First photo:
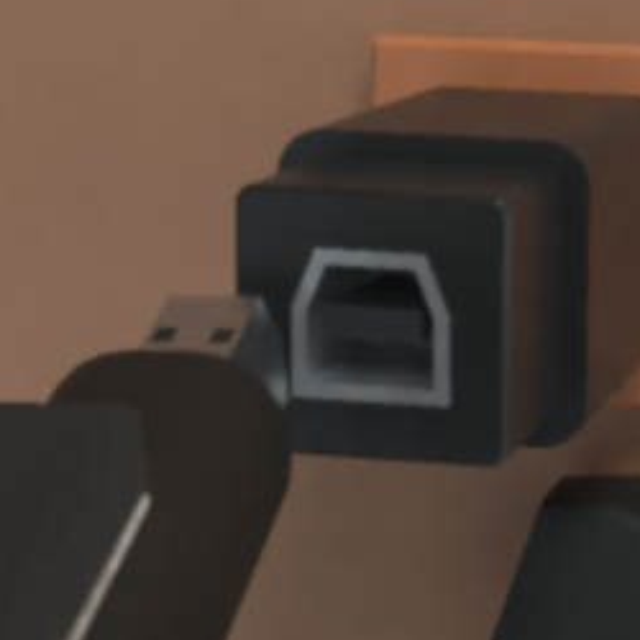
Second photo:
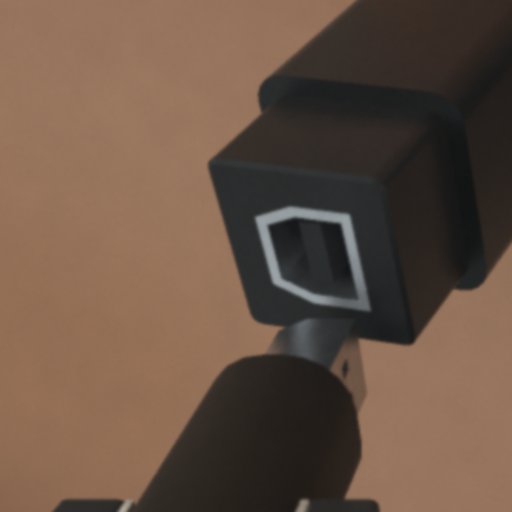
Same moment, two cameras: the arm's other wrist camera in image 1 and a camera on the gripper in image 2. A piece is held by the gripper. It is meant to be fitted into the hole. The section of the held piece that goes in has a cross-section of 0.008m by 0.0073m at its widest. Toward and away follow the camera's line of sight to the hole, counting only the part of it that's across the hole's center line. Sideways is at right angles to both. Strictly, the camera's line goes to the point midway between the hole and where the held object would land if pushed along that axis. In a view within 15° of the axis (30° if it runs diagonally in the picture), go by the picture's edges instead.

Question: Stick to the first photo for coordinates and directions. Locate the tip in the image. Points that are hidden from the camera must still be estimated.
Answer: [220, 346]
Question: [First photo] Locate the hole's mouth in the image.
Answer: [369, 326]
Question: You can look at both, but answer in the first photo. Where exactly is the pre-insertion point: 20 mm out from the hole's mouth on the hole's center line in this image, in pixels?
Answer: [252, 399]
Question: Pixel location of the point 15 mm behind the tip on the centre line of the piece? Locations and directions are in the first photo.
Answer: [158, 466]
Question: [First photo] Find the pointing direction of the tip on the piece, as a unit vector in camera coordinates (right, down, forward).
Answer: [0.02, -0.39, 0.92]
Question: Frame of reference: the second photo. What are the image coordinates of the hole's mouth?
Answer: [312, 257]
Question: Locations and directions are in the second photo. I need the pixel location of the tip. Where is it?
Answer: [323, 355]
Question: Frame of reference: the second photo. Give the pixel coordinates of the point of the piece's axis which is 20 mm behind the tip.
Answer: [262, 473]
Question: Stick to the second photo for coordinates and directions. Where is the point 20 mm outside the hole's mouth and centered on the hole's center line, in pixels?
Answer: [194, 388]
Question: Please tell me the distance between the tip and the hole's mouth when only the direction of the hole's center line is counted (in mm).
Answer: 3.5 mm
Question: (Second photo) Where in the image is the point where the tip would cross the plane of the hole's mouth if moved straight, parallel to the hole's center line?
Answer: [340, 334]
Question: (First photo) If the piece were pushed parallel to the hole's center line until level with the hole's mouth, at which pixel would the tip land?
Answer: [241, 334]
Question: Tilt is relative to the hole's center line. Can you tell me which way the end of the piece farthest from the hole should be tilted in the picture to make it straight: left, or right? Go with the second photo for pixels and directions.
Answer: Left
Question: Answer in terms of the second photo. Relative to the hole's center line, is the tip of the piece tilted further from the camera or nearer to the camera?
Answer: Further
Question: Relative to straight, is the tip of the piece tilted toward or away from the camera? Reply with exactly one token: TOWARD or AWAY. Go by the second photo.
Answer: AWAY
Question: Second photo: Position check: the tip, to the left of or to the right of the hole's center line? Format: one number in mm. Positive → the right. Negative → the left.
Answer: 6.5
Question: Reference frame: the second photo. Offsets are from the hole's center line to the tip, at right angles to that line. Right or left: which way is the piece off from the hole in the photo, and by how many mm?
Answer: Right, 6.5 mm
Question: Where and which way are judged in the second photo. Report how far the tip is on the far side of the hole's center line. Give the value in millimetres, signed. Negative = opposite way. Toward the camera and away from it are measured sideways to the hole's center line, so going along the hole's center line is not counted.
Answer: 5.7
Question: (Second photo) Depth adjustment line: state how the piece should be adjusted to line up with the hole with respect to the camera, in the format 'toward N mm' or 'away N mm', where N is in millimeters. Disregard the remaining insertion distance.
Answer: toward 5.7 mm
